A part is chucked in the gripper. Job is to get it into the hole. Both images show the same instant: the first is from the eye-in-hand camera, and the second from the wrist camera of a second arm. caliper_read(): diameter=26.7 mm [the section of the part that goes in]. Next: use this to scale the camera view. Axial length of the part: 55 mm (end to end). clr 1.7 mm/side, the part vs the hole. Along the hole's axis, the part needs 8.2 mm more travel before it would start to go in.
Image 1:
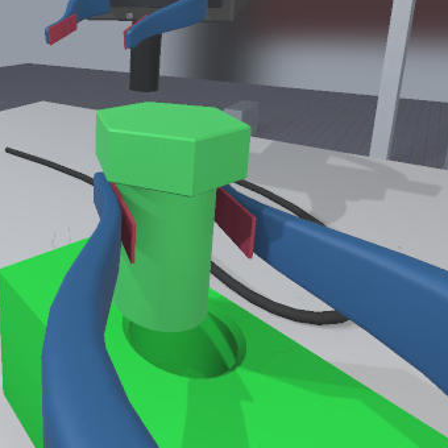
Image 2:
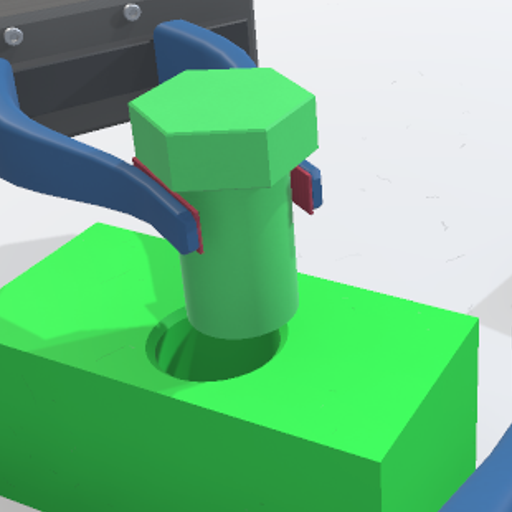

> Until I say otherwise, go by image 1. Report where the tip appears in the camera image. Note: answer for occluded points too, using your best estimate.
[158, 298]
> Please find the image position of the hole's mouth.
[181, 329]
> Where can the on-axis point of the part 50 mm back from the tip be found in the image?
[166, 135]
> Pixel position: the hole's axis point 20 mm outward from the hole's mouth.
[185, 268]
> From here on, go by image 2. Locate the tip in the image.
[243, 305]
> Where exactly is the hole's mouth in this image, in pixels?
[217, 337]
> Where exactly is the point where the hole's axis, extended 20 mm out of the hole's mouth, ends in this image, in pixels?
[209, 268]
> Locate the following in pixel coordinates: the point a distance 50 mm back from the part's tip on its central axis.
[224, 118]
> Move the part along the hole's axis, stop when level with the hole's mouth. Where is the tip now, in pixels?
[246, 333]
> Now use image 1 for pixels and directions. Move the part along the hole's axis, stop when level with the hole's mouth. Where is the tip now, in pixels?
[157, 322]
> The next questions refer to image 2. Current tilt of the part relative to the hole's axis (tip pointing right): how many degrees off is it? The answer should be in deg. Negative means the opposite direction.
0.0
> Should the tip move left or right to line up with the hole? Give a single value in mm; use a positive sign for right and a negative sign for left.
-7
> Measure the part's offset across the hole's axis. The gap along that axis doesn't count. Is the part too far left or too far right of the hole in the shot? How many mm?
Right, 7 mm
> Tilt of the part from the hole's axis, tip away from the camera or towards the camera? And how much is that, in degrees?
0.0 deg
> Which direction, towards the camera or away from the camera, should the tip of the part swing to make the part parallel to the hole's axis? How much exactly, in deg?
0.0 deg
